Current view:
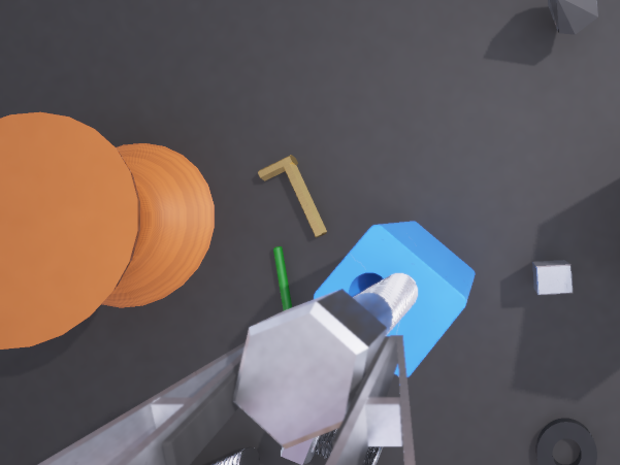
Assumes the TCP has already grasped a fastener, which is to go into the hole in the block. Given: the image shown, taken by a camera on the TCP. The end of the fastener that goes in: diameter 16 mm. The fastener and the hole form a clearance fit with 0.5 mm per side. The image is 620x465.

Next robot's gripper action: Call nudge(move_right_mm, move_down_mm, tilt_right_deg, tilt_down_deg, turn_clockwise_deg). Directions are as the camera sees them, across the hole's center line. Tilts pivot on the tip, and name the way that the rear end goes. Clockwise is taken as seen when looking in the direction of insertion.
nudge(-12.7, 0.7, 0, 0, 0)
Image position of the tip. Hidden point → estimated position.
(399, 291)
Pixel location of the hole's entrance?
(368, 293)
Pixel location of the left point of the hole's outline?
(348, 293)
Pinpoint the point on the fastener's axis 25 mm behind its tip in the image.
(379, 308)
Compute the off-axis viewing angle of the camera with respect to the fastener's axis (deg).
19.1°
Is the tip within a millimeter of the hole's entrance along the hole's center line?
Yes
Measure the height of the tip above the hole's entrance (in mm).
0.2 mm
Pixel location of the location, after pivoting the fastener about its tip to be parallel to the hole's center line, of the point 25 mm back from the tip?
(379, 308)
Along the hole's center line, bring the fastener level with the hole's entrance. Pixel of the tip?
(399, 291)
